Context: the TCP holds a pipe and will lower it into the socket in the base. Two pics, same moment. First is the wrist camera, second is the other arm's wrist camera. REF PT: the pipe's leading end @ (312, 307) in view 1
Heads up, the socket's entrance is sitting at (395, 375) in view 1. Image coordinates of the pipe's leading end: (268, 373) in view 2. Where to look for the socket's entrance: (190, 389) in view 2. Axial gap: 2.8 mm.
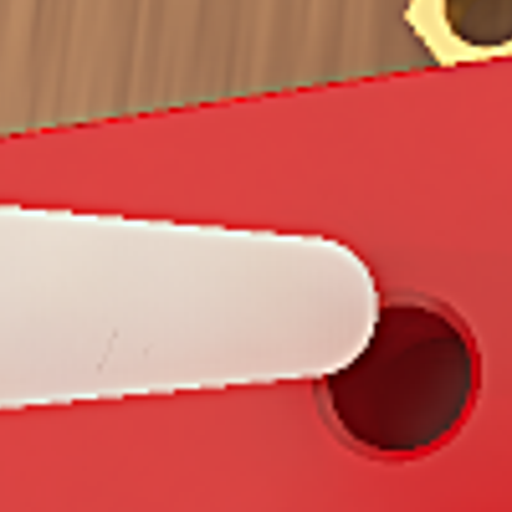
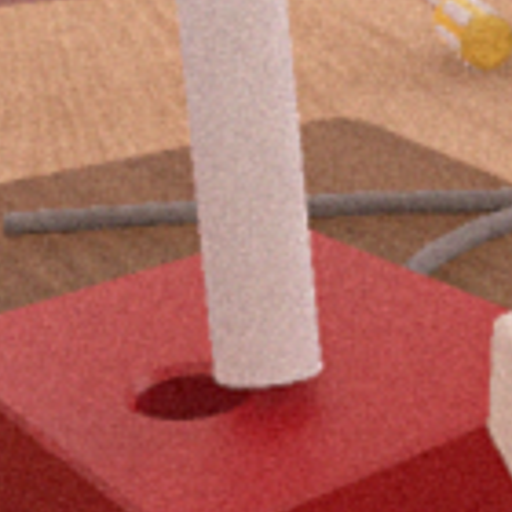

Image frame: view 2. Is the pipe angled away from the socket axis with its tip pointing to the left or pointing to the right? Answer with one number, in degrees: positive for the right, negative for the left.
1

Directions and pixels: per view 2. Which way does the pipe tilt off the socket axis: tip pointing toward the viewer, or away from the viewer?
toward

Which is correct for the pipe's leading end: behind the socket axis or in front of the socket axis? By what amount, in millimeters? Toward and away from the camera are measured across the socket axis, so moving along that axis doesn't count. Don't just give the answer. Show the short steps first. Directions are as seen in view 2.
View 2: tip at (268, 373), socket at (190, 389)
View 1: tip at (312, 307), socket at (395, 375)
Let g be the gap along the axis, d the offset away from view 2's camera, and s the offset to the right in view 2
s ≈ 11.4 mm
In view 2 it looks 1.1 mm out along the axis: 0.9 g + 0.43 d - 0.01 s = 1.1
In view 1 it looks -1.4 mm across the axis (down is positive): 0.99 d + 0.12 s = -1.4
Solving: g = 2.7 mm, d = -2.8 mm
So: in front, 2.8 mm
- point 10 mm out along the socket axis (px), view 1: (370, 359)
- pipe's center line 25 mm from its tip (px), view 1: (212, 307)
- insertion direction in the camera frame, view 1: [0.26, 0.21, 0.94]
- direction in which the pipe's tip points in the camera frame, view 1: [0.34, 0.00, 0.94]
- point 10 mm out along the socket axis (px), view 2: (184, 326)
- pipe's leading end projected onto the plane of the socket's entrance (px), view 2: (269, 390)
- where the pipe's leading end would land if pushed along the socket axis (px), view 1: (320, 312)

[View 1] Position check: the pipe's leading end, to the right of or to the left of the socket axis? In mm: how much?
left, 8.9 mm
